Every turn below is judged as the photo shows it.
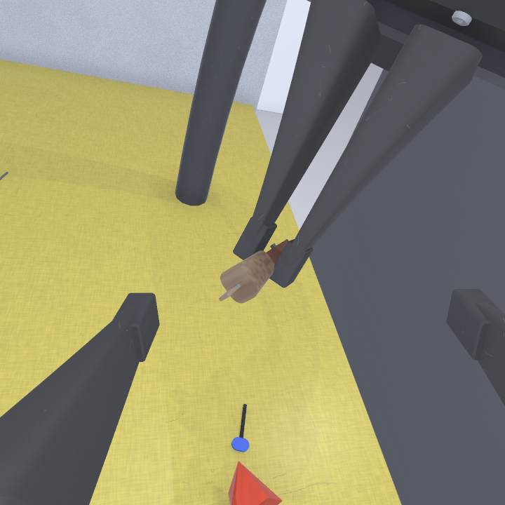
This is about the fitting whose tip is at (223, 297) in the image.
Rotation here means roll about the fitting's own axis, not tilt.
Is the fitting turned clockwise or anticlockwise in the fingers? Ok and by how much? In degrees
clockwise, 27°

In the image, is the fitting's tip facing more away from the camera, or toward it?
toward
